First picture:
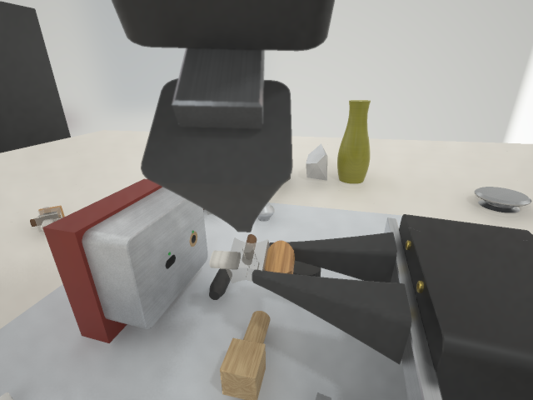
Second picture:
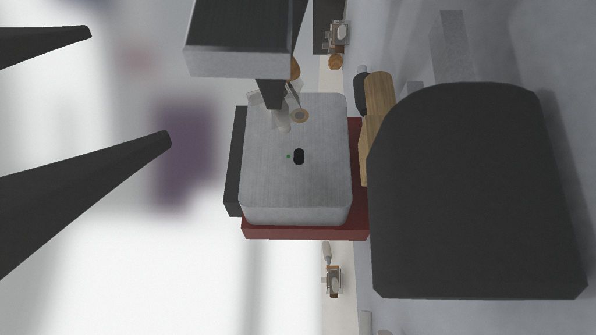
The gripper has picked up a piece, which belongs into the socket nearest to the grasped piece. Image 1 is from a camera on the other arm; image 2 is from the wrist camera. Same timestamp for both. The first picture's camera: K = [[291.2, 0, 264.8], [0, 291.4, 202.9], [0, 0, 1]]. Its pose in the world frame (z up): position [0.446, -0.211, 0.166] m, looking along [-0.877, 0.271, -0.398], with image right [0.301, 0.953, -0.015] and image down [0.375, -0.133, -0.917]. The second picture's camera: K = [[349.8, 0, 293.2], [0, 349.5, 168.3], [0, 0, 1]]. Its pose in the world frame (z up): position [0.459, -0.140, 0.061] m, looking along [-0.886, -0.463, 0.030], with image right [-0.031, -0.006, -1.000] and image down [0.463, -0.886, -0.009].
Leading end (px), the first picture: (212, 259)
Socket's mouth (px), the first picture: (170, 261)
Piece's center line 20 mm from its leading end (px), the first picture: (246, 261)
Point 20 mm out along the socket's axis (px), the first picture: (200, 266)
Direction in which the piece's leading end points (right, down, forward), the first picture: [-0.98, -0.02, 0.21]
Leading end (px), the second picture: (283, 126)
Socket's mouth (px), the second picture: (298, 156)
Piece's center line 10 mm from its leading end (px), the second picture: (281, 111)
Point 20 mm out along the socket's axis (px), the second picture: (298, 136)
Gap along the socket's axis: 28.7 mm
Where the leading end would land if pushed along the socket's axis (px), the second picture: (285, 156)
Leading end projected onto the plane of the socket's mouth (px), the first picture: (168, 251)
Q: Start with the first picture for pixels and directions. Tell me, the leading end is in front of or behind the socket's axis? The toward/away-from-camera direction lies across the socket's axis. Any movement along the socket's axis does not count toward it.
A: In front
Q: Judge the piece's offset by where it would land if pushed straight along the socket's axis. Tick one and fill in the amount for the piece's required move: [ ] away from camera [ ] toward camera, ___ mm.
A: Away from camera, 4.6 mm
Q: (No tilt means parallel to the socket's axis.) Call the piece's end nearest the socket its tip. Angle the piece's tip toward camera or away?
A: away
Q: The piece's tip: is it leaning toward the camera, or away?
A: toward
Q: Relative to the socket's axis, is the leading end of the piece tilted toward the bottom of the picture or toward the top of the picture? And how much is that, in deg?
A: 5.2° down
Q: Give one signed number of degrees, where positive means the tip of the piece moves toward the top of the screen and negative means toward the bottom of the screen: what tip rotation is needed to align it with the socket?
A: 5.2
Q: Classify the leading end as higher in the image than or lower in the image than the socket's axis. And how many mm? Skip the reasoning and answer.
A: 5.6 mm higher
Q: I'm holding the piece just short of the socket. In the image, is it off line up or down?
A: up
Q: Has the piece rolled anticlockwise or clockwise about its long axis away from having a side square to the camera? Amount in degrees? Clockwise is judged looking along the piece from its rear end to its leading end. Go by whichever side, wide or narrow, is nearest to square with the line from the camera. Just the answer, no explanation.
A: 31.5° clockwise
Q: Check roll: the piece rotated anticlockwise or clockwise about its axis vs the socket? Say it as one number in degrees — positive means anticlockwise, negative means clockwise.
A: +23.5
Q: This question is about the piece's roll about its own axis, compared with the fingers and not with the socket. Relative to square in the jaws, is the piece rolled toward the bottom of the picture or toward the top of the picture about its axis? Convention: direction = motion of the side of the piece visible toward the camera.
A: Down
